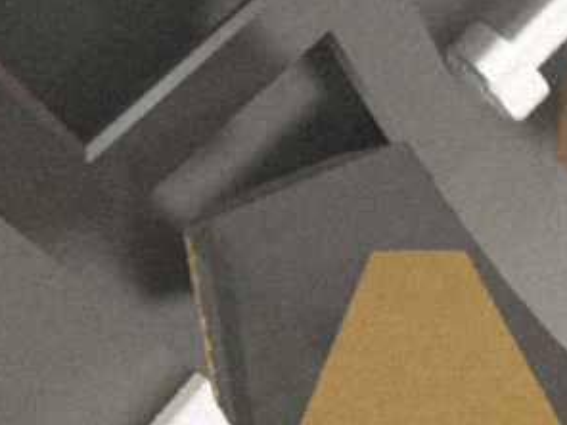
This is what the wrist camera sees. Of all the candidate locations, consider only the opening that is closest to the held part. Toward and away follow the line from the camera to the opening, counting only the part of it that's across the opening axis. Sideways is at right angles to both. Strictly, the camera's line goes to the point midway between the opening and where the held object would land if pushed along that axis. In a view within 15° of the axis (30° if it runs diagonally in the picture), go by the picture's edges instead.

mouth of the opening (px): (290, 183)
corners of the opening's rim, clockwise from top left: (145, 205), (327, 39), (407, 165), (256, 312)
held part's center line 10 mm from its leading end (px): (318, 289)
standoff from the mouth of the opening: 3.4 mm
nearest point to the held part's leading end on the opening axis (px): (305, 198)
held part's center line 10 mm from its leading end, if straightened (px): (324, 286)
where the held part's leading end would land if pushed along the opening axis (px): (263, 222)
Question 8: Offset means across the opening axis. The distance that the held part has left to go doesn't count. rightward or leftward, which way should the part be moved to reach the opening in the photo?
rightward
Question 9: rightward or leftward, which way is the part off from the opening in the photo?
leftward
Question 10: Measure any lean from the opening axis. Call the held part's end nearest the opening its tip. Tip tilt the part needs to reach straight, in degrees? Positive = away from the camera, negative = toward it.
-3°
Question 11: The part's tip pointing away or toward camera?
away
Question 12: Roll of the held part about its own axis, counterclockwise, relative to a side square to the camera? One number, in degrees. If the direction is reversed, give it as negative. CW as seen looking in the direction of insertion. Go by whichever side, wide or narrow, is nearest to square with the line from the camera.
-23
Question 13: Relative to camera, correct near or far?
Near
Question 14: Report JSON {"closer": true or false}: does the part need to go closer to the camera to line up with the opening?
{"closer": true}
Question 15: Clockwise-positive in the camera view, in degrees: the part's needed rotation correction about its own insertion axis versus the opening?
-25°
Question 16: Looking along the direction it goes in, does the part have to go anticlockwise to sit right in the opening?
Yes
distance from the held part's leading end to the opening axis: 5.9 mm
